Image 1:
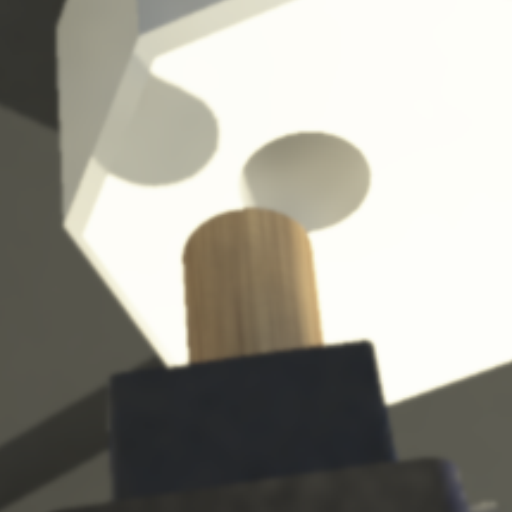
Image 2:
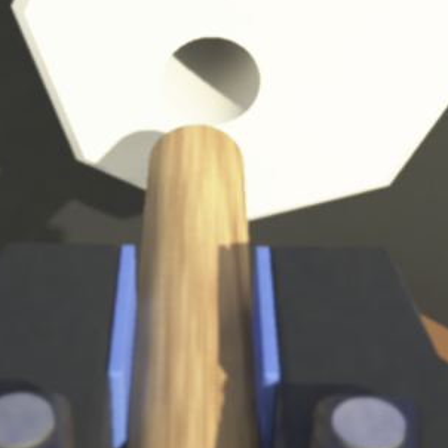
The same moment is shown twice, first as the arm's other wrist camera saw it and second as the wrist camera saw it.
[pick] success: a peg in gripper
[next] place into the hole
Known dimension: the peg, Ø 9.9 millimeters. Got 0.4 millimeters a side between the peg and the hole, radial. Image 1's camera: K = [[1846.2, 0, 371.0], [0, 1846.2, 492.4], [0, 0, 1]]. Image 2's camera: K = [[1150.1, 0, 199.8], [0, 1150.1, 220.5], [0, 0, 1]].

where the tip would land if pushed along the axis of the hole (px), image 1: (237, 178)
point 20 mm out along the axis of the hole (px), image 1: (334, 370)
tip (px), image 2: (196, 165)
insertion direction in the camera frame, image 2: [0.00, -0.56, 0.83]

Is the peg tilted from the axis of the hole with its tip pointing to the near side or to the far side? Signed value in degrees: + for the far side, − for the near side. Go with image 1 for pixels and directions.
0
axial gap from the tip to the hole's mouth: 8.8 mm
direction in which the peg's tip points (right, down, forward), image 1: [-0.10, -0.78, 0.62]
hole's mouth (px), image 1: (305, 183)
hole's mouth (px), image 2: (211, 81)
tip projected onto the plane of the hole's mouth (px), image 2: (196, 123)

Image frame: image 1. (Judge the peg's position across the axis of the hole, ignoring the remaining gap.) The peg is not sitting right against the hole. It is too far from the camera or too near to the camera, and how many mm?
Too near to the camera, by 1.5 mm.

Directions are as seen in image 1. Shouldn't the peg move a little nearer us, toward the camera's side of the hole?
No

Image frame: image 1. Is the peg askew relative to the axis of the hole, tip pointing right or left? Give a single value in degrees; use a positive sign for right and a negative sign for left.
1

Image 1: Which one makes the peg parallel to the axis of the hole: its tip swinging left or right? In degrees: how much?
left, 1 deg
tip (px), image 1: (247, 256)
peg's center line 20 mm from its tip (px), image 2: (194, 286)
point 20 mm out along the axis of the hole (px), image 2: (212, 180)

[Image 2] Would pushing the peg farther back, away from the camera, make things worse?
Yes

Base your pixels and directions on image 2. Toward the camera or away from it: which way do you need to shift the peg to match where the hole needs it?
Toward
